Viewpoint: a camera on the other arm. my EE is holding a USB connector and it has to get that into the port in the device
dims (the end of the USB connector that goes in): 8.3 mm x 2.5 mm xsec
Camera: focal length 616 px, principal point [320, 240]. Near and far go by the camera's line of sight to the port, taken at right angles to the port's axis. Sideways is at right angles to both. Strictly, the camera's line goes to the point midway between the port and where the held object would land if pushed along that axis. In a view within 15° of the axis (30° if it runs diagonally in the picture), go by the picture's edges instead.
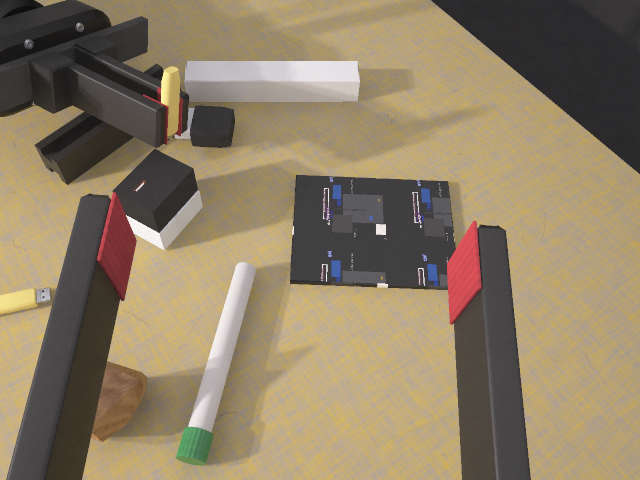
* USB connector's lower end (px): [168, 142]
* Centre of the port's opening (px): [139, 185]
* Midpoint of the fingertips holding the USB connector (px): [174, 122]
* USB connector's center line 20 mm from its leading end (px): [169, 109]
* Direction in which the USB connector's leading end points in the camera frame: [-0.19, 0.74, 0.64]
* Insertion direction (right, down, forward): [-0.04, 0.55, 0.83]
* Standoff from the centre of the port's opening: 8.1 mm
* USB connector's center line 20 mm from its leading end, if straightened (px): [161, 115]
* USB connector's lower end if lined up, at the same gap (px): [136, 175]
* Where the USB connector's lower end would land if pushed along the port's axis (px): [171, 153]
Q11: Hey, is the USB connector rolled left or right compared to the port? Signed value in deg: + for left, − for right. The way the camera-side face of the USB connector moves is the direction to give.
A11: 0.5
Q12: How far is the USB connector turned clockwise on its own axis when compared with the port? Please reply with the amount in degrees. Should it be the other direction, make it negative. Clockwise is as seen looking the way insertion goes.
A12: 0.5
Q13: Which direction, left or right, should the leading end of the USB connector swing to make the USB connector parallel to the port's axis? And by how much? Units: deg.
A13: 13.8 deg right
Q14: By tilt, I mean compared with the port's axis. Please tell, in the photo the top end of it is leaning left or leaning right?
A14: right
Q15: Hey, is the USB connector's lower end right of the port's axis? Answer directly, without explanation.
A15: Yes
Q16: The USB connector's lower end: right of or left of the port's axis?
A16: Right
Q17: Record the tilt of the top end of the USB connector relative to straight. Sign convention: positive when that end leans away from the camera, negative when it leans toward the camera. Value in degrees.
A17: 11.8°
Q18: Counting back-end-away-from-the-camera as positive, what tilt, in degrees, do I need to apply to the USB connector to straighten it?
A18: -11.8 degrees
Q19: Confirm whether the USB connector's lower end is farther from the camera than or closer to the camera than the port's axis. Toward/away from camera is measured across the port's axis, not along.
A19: Farther
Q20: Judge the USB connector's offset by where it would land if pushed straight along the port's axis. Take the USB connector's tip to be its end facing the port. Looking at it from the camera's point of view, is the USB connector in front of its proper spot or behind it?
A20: behind
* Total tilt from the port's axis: 18.1 deg
